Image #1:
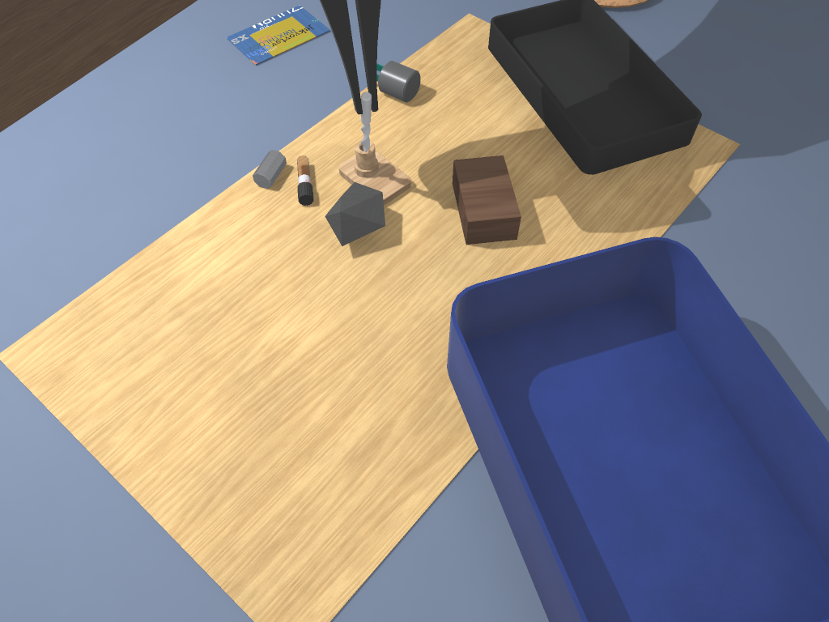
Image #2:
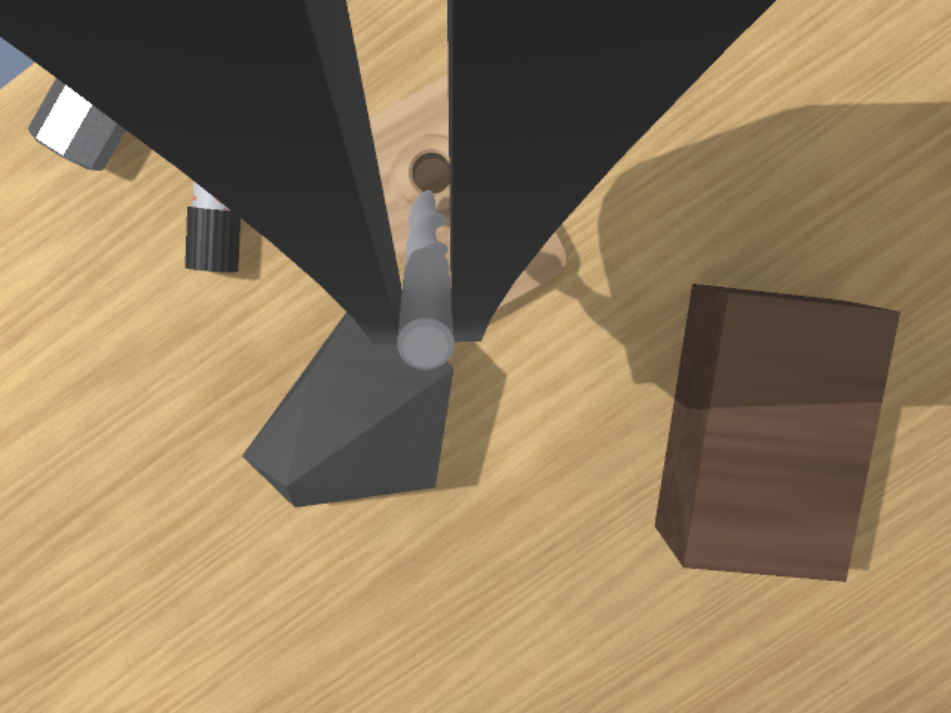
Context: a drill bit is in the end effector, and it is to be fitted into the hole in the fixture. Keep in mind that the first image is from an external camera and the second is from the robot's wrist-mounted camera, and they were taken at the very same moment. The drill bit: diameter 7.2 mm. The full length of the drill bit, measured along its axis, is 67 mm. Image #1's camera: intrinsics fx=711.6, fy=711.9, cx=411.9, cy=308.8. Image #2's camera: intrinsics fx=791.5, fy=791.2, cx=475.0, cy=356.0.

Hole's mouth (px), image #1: [364, 146]
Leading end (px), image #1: [365, 148]
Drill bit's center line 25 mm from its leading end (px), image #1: [365, 130]
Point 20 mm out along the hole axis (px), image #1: [363, 126]
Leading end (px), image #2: [427, 207]
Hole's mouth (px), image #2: [432, 173]
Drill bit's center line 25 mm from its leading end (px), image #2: [427, 245]
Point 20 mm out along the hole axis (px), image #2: [430, 166]
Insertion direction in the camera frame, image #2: [-0.04, -0.17, 0.98]
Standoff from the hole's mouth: 5 mm
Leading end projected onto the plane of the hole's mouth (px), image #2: [428, 207]
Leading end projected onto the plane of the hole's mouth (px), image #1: [365, 152]
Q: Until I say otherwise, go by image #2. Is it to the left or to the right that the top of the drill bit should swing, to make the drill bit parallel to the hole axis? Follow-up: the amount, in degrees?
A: Left, 1 degree
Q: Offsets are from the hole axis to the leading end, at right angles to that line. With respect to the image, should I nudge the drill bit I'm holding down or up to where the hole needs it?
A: up
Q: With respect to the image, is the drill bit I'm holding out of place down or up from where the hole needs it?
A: down
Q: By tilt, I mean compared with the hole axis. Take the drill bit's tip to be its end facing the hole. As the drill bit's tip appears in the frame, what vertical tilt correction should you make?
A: Tip tilted down
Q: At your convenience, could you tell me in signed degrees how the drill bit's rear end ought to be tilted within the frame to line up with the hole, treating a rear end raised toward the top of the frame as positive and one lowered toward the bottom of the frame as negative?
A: +16°
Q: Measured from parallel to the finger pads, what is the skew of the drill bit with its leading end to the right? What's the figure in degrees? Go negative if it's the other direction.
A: 0
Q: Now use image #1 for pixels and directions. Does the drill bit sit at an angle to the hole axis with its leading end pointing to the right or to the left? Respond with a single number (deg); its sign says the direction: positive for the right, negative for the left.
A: -3
